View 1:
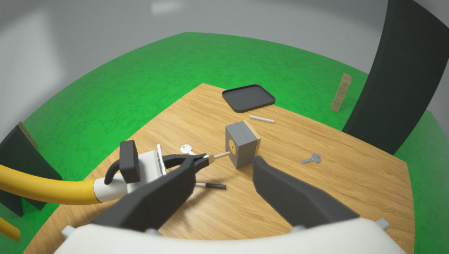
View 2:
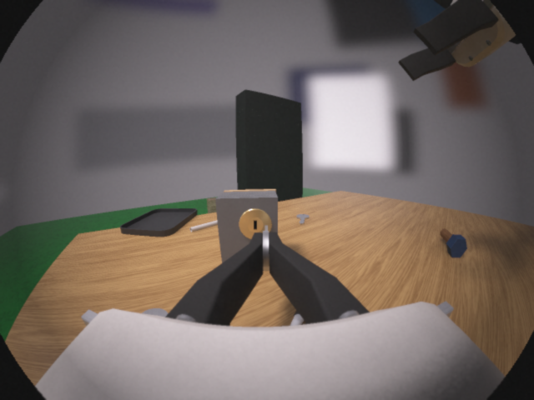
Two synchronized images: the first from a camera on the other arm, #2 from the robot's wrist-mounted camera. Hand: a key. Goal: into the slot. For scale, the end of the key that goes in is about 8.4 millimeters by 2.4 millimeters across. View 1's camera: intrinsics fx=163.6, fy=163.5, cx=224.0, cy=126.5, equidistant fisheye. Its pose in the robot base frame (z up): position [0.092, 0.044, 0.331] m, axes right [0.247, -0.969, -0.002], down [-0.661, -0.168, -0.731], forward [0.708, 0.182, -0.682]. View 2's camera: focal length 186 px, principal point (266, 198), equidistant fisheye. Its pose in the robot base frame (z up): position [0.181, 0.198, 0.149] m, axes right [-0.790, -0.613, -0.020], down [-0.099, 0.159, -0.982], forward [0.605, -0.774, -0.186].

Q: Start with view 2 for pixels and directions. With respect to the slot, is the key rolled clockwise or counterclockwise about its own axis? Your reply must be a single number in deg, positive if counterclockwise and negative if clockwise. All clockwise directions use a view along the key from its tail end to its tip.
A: 0
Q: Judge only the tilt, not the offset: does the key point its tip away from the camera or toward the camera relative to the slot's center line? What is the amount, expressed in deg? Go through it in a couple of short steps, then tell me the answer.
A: If it were straight, the key would be seen about 20° from end-on
It's seen about 18° from end-on
Its tail end leans 20 - 18 = 2° toward the camera, so its tip points away from the camera
So: Away, 2°
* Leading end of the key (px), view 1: (230, 152)
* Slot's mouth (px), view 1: (232, 147)
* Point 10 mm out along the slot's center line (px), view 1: (227, 149)
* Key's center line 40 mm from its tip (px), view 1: (210, 159)
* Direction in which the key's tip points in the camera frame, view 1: [0.92, -0.25, 0.31]
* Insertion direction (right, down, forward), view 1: [0.91, -0.28, 0.30]
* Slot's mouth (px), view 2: (255, 225)
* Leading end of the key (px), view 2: (266, 228)
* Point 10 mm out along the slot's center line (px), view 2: (254, 228)
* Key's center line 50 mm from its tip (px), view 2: (266, 254)
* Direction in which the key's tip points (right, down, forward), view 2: [0.01, -0.15, 0.99]
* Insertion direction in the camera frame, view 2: [-0.01, -0.19, 0.98]
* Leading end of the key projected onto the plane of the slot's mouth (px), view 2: (266, 226)
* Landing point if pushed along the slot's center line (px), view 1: (234, 151)
